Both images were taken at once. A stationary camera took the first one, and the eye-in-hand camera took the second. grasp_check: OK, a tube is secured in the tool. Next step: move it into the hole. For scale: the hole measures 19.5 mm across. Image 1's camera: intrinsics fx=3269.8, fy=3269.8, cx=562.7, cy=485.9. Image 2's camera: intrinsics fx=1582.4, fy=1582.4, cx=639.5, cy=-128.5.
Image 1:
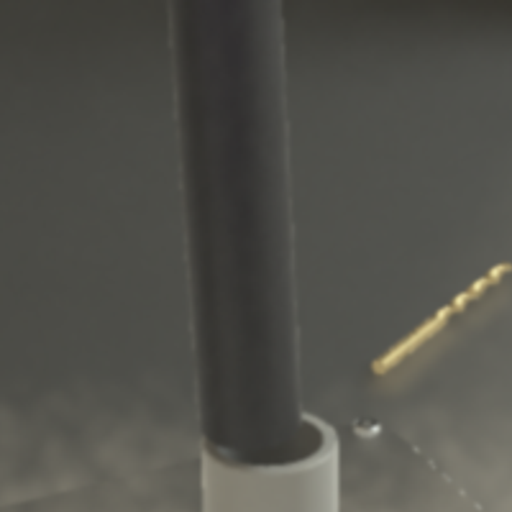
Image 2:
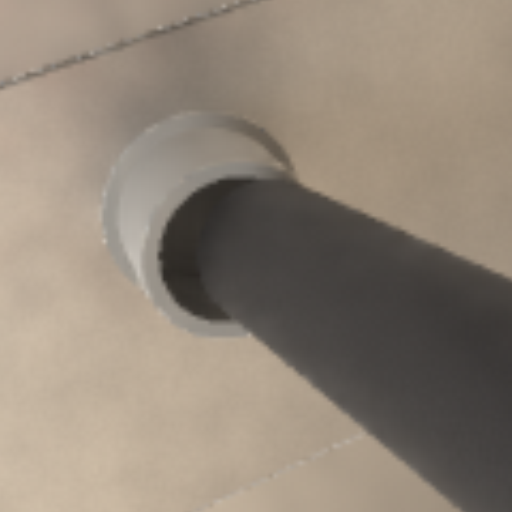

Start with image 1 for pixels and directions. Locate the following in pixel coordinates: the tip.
(250, 421)
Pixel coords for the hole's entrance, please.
(269, 439)
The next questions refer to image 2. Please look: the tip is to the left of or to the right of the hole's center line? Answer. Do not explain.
right
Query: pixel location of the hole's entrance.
(234, 249)
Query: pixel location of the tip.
(268, 249)
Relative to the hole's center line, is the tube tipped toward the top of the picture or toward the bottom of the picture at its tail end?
up
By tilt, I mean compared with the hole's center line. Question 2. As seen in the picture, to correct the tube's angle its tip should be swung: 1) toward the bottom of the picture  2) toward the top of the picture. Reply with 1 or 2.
2
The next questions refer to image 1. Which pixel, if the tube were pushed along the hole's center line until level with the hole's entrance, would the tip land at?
(250, 443)
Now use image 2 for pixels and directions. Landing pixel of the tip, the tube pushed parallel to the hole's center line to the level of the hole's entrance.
(261, 241)
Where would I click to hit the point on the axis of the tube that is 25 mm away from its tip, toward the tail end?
(321, 283)
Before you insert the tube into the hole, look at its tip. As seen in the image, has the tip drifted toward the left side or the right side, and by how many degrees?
The left side, 3 degrees
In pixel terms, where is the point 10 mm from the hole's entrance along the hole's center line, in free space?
(249, 269)
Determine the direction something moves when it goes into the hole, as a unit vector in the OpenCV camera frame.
[-0.42, -0.03, 0.91]
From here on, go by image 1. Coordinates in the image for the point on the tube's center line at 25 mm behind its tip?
(242, 300)
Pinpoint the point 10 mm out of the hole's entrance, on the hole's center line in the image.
(268, 390)
